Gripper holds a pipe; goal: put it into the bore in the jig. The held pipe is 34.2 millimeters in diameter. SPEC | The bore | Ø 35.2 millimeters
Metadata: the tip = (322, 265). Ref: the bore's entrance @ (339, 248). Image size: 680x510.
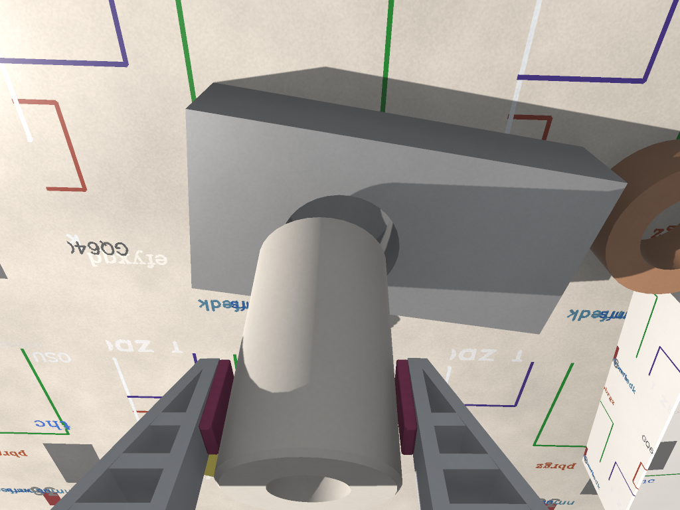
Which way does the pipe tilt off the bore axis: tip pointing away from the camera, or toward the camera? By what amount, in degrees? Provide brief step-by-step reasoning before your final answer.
If it were straight, the pipe would be seen about 36° from end-on
It's seen about 47° from end-on
Its back end leans 47 - 36 = 11° away from the camera, so its tip points toward the camera
Answer: Toward, 11°
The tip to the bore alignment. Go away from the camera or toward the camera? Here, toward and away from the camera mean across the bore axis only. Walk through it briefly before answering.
Tip at (322, 265), bore at (339, 248)
Gap along the axis ≈ 11.7 mm
Pushed straight in, it lands at (324, 242)
Its miss has a component of 5.9 px toward the camera
Scale that way ≈ 2.85 px/mm
Offset = 5.9 / 2.85 = 2.1 mm
Answer: Away
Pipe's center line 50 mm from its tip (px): (310, 456)
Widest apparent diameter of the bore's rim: 119 px
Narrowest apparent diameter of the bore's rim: 99 px
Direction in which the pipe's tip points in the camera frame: [0.01, -0.72, 0.70]
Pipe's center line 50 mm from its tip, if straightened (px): (309, 430)
